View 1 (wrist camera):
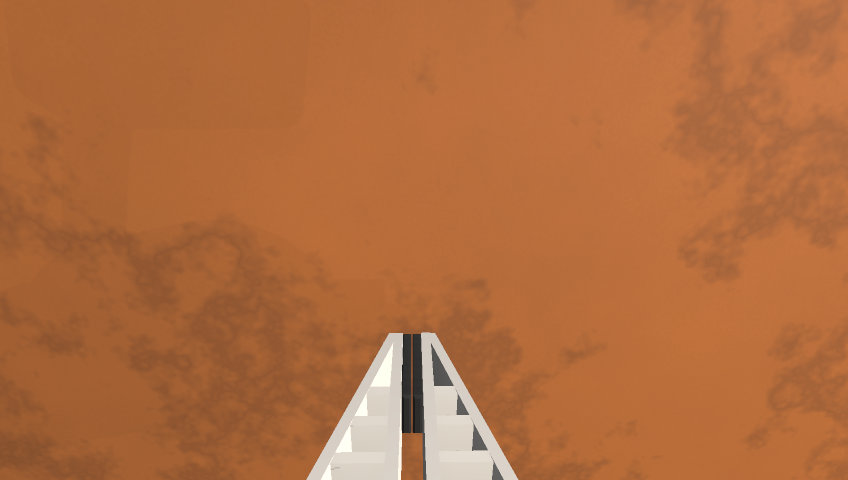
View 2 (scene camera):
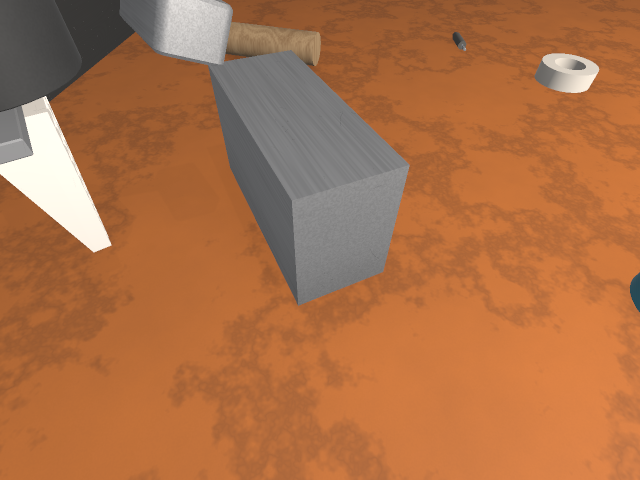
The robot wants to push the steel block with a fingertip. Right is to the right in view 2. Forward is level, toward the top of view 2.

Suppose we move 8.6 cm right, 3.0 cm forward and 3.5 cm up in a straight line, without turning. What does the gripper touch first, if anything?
The steel block
